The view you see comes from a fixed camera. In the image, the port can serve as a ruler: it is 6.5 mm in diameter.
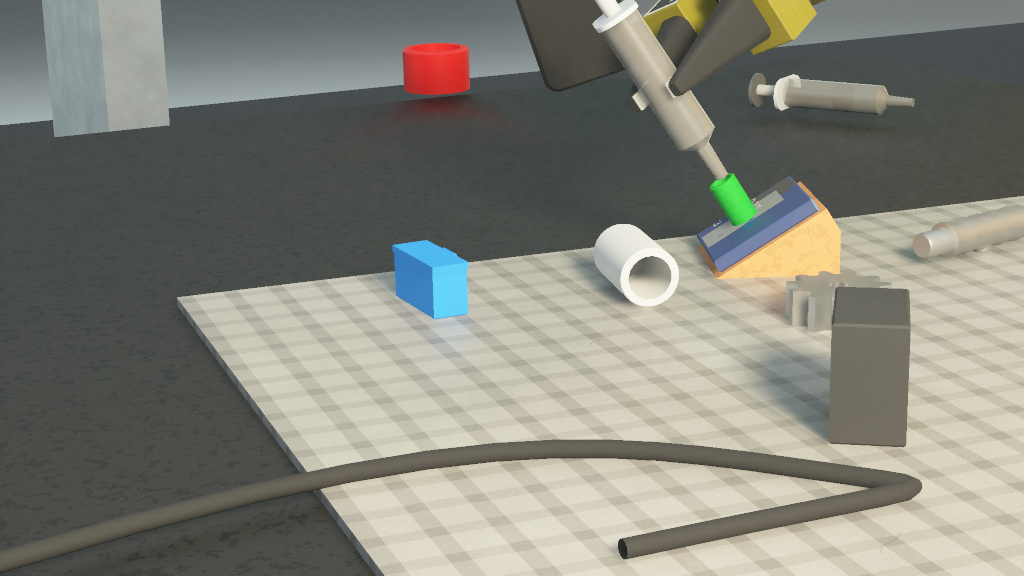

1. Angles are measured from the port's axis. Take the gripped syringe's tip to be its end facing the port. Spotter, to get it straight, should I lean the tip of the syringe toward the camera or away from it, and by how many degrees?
Away from the camera, 3°
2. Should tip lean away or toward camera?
away
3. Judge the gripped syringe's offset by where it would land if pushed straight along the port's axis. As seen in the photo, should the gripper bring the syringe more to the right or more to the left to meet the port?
It should bring it more to the left.
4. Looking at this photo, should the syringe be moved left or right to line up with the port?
It should be moved left.
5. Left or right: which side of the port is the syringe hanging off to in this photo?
right
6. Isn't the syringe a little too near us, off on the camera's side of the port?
Yes
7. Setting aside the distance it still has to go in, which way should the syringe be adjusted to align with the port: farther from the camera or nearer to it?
Farther
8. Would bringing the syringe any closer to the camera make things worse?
Yes
